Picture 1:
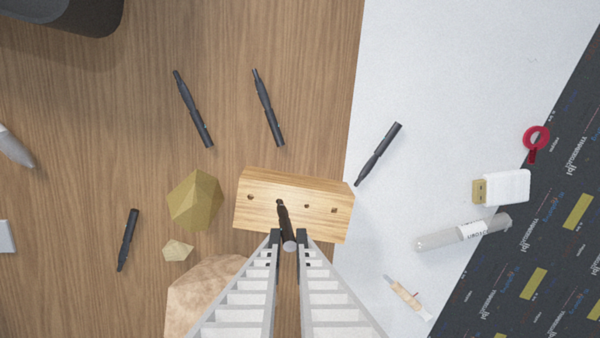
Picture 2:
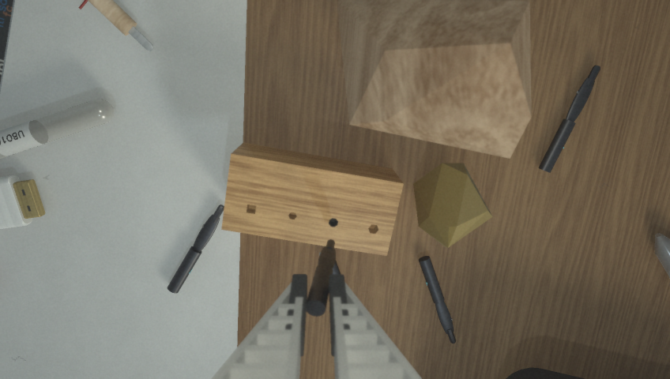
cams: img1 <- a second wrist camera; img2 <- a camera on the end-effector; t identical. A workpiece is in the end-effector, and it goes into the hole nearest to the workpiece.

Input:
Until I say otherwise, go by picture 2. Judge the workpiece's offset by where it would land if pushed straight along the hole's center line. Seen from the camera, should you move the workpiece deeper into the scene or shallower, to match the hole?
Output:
Shallower

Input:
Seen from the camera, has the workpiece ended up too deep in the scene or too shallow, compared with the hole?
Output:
Too deep

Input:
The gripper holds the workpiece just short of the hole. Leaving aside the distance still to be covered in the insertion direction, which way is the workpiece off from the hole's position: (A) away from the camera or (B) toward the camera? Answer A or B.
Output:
A

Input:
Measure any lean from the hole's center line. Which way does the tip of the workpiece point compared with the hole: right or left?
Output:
Right

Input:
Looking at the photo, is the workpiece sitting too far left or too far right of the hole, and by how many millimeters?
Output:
Too far left, 1.6 mm

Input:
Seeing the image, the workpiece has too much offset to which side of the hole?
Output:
The left

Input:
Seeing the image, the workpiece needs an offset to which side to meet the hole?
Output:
The right
